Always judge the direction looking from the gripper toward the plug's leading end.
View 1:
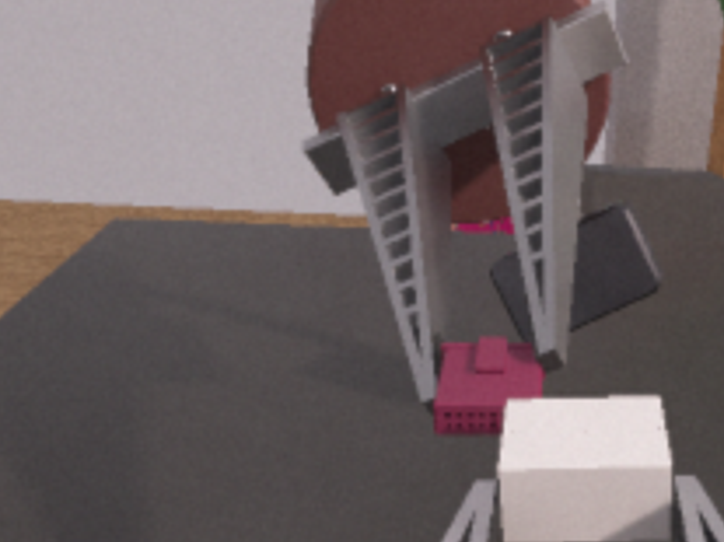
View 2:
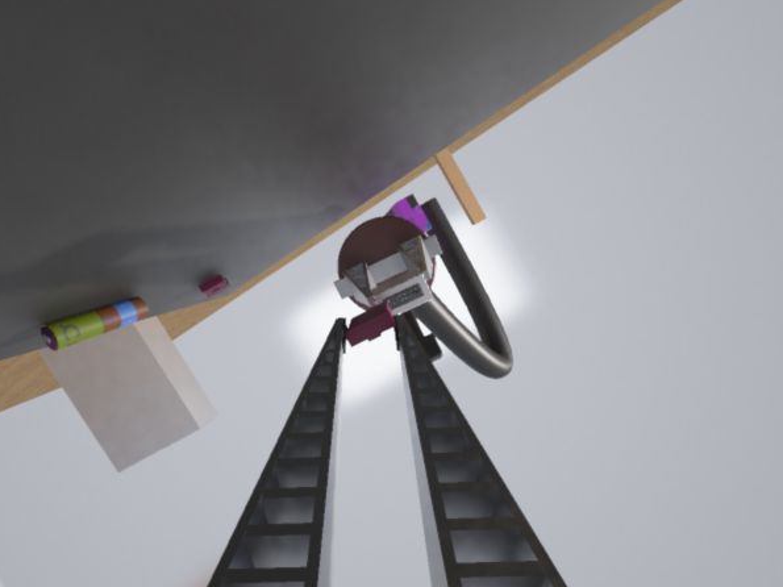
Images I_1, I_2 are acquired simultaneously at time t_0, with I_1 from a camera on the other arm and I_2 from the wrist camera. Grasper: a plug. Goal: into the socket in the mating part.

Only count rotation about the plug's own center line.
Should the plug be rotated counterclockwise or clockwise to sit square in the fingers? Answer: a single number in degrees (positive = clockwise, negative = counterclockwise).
24
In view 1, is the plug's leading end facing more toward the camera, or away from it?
Toward
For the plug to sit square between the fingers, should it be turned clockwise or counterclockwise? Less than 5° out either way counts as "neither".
Clockwise
